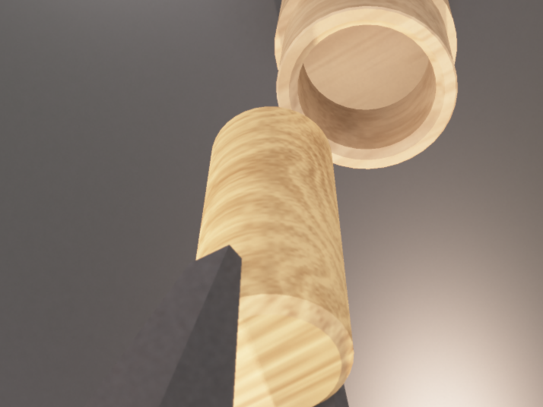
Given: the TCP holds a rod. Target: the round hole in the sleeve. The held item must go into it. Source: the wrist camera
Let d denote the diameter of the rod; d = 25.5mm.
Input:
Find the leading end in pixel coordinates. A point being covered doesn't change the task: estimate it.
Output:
x=272, y=156

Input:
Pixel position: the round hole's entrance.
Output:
x=366, y=94

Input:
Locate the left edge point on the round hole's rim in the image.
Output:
x=297, y=88

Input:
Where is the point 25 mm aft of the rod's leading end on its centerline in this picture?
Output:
x=271, y=223

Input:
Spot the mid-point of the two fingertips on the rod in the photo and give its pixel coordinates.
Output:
x=270, y=314

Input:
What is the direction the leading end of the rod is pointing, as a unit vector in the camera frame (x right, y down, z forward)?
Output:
[-0.08, -0.59, 0.81]

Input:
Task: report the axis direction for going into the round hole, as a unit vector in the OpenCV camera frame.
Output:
[0.00, -0.63, 0.78]

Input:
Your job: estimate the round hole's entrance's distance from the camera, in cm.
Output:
16.3 cm

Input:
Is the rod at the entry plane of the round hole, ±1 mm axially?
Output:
no

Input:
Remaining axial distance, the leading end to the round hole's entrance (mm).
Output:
6.2 mm

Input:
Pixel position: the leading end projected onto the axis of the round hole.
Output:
x=367, y=109

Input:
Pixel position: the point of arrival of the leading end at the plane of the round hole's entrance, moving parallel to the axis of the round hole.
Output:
x=274, y=141

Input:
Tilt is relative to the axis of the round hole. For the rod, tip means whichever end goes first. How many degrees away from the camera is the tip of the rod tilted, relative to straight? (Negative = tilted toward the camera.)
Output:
3°

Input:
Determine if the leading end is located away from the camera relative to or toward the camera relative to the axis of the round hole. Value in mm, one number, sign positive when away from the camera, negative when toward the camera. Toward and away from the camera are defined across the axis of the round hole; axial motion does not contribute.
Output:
+13.2

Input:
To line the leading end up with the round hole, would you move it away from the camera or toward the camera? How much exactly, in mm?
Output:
13.2 mm toward

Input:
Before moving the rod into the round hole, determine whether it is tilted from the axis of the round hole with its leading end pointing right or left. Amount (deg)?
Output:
4 deg left

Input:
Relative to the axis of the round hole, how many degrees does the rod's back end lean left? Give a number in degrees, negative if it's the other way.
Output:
-4
